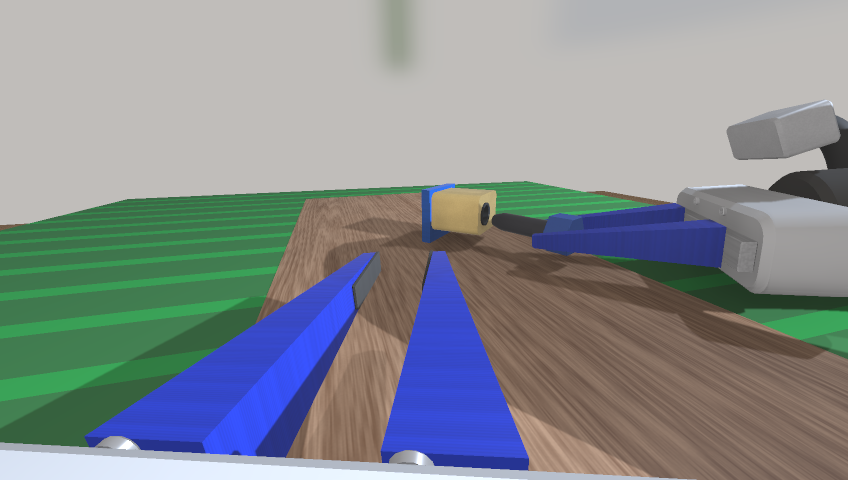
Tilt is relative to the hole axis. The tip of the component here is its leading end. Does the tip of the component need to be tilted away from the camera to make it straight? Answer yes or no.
no
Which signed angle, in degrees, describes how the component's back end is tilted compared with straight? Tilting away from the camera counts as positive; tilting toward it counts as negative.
-20°
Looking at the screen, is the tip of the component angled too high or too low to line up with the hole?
Too high
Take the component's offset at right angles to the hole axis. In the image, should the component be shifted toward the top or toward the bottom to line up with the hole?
Toward the top
